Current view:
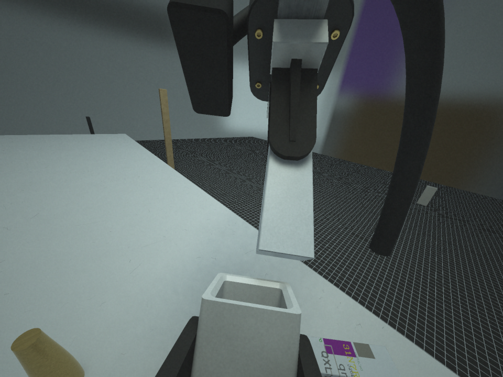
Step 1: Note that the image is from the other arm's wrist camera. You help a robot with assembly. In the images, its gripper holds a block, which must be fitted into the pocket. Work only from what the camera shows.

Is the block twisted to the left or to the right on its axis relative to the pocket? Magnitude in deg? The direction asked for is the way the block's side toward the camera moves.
3.1° right
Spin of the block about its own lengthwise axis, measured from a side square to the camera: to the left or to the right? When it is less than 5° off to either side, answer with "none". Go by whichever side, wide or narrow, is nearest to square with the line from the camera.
Right
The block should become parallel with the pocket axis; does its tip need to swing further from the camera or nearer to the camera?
Further
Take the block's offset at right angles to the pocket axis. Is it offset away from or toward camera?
Away
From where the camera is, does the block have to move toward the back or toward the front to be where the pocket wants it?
front
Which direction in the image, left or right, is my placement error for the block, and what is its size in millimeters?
Right, 10.1 mm
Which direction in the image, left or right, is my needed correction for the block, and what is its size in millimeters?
Left, 10.1 mm
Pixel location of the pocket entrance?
[252, 289]
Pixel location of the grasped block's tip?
[282, 256]
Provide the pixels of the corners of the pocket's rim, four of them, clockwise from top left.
[224, 276], [282, 284], [288, 306], [214, 294]
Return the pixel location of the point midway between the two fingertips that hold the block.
[287, 168]
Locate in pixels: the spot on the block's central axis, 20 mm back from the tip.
[284, 211]
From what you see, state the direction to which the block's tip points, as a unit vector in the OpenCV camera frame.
[-0.14, 0.89, -0.43]
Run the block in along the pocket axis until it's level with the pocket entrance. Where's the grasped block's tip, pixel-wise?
[280, 280]
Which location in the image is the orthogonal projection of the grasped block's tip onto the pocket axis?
[255, 259]
